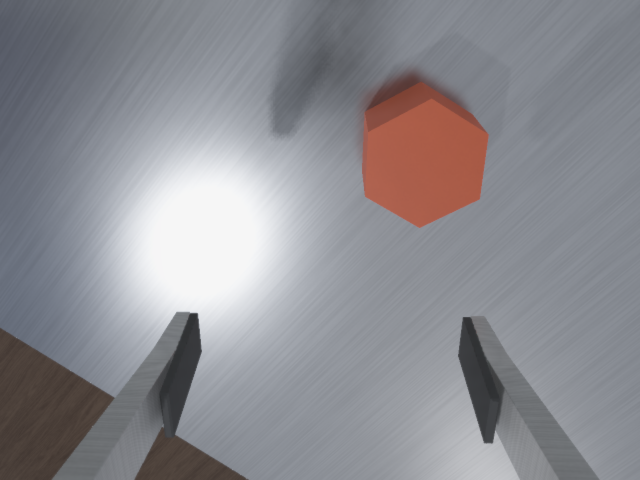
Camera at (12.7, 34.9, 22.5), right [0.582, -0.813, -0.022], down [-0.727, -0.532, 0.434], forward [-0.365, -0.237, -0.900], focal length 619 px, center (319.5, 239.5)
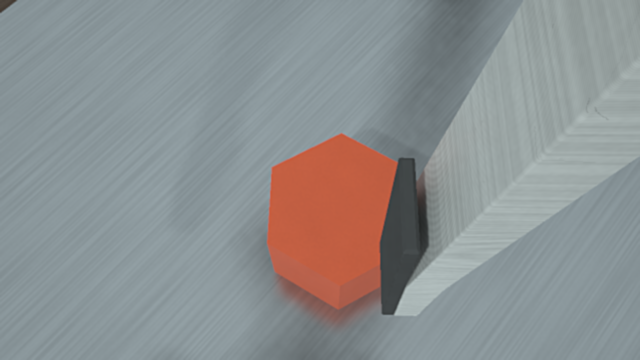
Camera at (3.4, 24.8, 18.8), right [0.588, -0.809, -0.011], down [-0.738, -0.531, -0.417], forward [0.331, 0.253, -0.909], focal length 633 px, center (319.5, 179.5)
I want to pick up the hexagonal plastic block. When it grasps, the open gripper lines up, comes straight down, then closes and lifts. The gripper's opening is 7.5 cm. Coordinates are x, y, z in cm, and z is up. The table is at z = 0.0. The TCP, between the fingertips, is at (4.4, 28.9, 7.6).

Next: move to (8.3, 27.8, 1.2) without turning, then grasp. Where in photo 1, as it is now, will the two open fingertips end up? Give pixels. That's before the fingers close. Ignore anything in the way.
(316, 175) and (524, 178)

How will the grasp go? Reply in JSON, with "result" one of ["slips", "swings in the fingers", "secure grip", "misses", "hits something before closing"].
{"result": "secure grip"}
